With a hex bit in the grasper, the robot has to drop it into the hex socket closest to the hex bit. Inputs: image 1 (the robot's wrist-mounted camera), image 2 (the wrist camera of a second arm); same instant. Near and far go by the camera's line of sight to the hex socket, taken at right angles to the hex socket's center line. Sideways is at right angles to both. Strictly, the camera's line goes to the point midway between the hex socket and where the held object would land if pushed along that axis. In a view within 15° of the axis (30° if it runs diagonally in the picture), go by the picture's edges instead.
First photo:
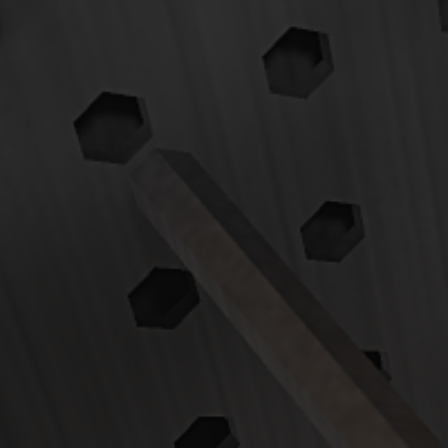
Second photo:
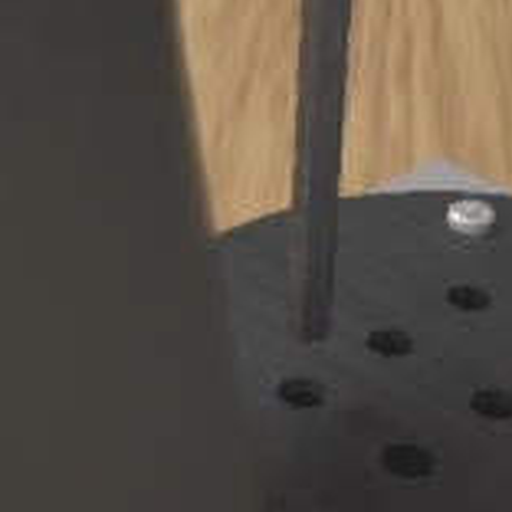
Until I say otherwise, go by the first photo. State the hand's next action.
It's lined up and straight, so guide it straight in.
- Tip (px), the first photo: (162, 177)
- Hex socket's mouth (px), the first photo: (114, 128)
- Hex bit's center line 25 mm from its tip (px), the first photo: (358, 413)
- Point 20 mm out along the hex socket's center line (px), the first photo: (256, 300)
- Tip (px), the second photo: (307, 331)
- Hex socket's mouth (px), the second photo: (302, 392)
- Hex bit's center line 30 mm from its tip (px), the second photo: (325, 31)
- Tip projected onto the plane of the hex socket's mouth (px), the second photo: (304, 390)
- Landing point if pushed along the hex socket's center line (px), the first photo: (118, 125)

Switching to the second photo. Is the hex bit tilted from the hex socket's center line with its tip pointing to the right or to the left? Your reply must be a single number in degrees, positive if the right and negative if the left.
0.0

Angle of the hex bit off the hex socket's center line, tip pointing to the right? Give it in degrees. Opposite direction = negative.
0.0
